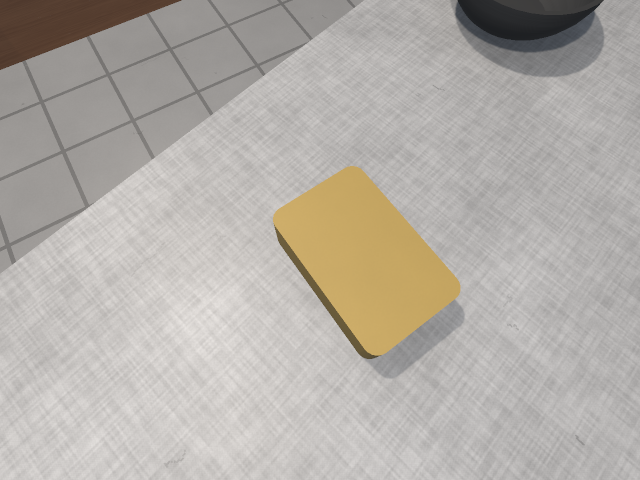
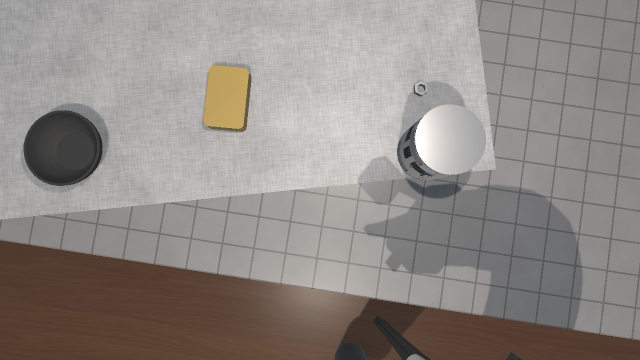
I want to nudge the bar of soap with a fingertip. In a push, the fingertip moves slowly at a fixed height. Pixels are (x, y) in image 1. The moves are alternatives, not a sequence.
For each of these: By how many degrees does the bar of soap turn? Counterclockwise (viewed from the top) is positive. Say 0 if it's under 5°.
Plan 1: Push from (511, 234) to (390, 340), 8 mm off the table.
-49
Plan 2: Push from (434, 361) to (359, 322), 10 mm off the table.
-27
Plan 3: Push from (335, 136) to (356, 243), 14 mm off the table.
0
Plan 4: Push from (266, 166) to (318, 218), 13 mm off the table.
0
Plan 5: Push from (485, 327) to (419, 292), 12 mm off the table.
0
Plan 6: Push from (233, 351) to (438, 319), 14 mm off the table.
37
